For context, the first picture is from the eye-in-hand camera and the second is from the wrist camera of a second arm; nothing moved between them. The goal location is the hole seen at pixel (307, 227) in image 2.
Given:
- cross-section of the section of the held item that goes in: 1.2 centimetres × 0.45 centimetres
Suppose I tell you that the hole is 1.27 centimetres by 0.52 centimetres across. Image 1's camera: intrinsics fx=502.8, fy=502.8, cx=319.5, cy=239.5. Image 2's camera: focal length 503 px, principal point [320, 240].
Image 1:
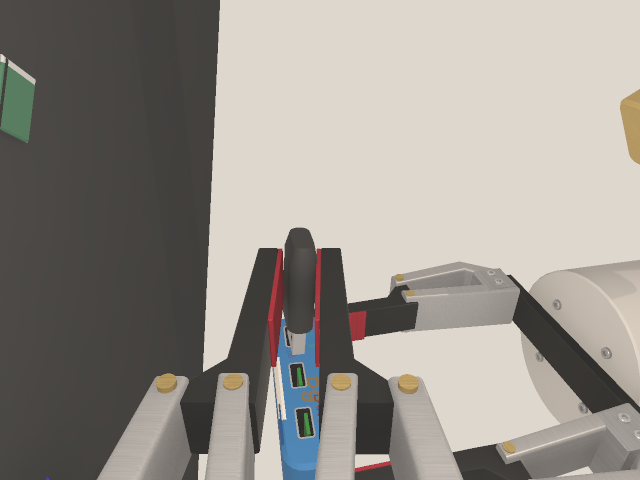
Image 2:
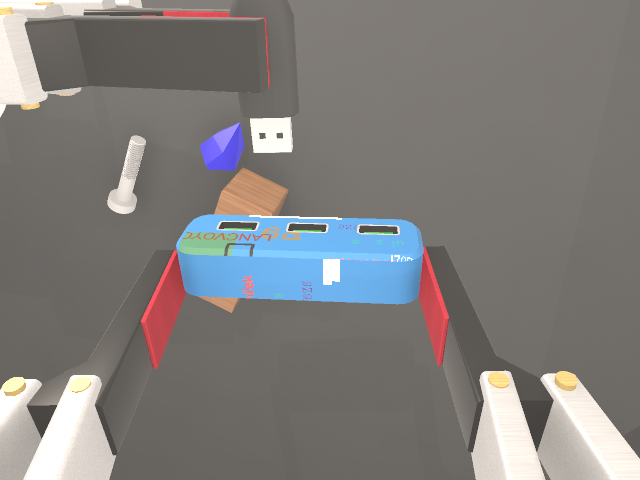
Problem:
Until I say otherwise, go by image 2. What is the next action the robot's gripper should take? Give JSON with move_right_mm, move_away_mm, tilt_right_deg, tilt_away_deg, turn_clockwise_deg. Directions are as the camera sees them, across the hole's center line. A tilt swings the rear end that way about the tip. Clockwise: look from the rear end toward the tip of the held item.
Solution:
{"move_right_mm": 9.8, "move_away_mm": -3.1, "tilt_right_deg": 1, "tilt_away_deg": 3, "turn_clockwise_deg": 3}

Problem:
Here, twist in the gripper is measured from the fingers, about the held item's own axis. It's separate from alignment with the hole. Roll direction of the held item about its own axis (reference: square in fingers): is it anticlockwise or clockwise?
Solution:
Anticlockwise

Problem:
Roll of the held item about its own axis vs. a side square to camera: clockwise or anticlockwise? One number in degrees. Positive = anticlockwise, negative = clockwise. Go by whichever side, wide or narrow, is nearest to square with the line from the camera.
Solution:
-8

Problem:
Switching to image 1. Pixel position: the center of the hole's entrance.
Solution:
[297, 375]

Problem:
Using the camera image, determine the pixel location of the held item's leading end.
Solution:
[295, 343]

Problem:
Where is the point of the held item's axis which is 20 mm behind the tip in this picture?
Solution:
[298, 300]

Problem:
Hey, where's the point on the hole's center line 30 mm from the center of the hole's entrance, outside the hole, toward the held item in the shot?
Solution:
[296, 318]

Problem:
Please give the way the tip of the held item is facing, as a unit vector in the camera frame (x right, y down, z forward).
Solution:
[-0.07, 0.85, 0.52]

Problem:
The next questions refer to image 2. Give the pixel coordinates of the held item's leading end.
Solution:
[273, 150]

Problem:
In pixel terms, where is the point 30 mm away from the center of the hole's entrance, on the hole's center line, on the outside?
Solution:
[304, 142]

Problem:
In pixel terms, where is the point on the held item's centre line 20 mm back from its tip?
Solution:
[267, 86]

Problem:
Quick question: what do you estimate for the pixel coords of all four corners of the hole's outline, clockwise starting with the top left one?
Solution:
[289, 223], [326, 224], [325, 232], [287, 231]

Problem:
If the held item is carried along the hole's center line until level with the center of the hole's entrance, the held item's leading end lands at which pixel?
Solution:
[278, 224]

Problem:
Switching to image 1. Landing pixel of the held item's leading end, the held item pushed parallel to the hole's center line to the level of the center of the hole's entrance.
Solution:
[296, 394]

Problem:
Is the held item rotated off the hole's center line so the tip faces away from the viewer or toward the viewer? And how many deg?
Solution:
0 degrees
